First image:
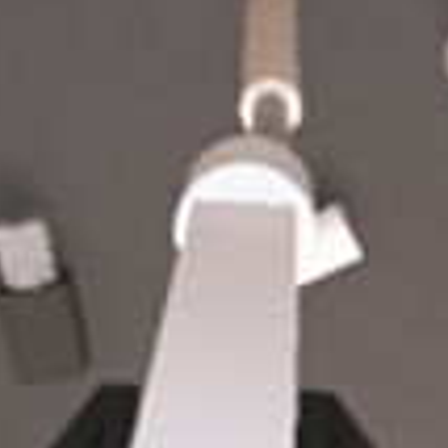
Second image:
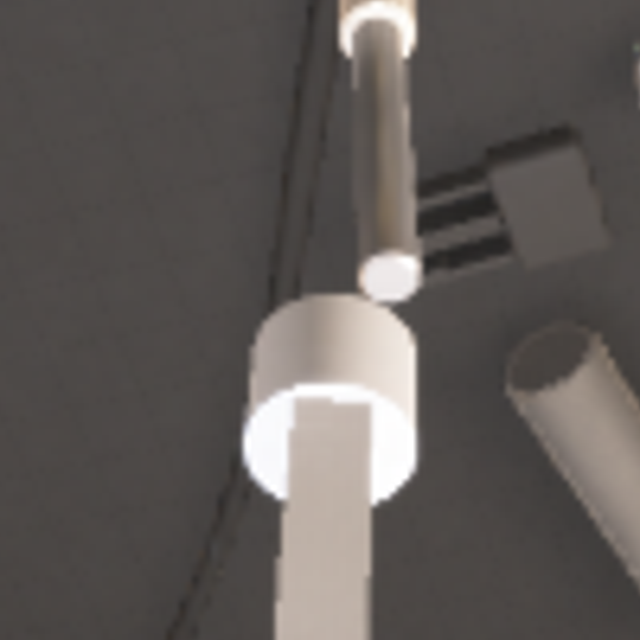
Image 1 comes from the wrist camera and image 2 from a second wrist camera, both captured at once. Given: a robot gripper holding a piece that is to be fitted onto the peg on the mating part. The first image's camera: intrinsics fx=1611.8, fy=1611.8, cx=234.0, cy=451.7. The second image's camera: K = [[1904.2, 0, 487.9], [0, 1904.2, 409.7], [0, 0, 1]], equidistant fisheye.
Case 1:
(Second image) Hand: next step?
Tilt the piece's rear end 2.5° right, pivoting on its leading end. Move the piece 6.0 mm right and 2.5 mm toward the camera. Then guide it straight on.
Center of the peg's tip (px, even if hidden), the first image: (269, 218)
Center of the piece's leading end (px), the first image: (248, 199)
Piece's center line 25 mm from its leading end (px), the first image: (241, 259)
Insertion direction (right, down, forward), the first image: [0.02, -0.46, 0.89]
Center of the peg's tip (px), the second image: (389, 280)
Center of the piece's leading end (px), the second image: (334, 356)
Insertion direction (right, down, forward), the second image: [-0.07, -0.64, 0.76]
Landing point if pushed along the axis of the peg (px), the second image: (334, 301)
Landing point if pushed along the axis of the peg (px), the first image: (249, 176)
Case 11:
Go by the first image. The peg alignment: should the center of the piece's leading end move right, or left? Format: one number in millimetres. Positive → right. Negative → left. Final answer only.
2.8
